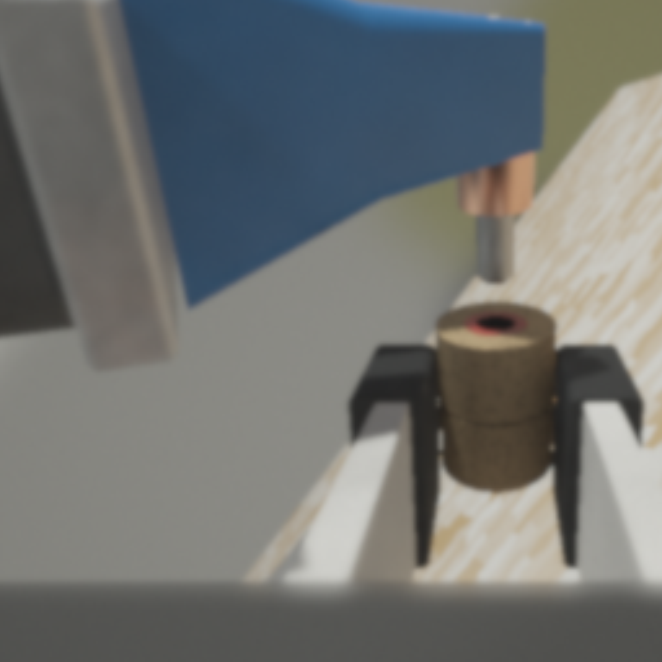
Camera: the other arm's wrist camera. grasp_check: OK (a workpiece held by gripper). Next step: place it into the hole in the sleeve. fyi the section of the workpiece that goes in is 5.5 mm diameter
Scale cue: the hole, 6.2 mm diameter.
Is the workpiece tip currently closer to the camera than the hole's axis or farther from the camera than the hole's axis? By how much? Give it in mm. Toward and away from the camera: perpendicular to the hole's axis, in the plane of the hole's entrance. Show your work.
Leading end at (495, 280), hole at (495, 323)
Gap along the axis ≈ 6.4 mm
Pushed straight in, it lands at (496, 320)
Its miss has a component of 3.1 px farther from the camera
Scale that way ≈ 2.56 px/mm
Offset = 3.1 / 2.56 = 1.2 mm
Answer: farther, 1.2 mm
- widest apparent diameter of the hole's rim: 41 px
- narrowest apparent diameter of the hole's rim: 16 px
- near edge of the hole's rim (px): (495, 331)
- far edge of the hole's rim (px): (495, 315)
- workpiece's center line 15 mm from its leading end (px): (494, 176)
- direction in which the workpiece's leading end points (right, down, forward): [0.01, 0.86, 0.50]
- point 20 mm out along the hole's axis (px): (494, 188)
